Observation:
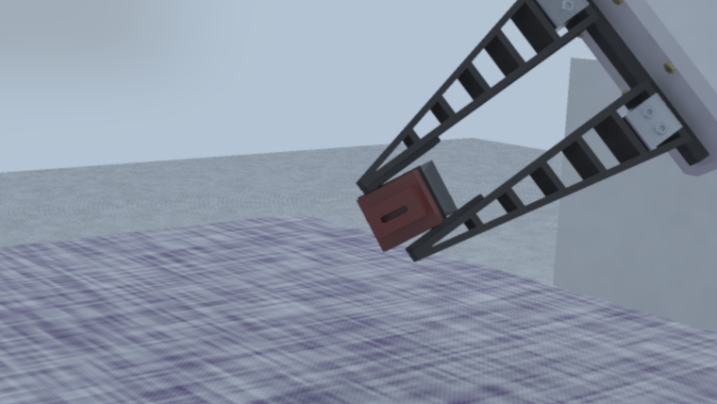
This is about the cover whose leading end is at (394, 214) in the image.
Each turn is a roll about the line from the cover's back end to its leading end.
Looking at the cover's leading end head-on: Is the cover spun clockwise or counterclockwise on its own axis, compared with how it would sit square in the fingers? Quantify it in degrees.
Clockwise, 9°
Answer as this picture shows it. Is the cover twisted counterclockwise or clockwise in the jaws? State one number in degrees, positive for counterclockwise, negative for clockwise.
-9
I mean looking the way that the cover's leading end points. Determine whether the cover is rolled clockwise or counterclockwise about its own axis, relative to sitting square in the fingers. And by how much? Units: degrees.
Counterclockwise, 9°
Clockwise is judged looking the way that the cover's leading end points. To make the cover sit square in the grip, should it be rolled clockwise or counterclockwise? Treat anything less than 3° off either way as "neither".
Clockwise
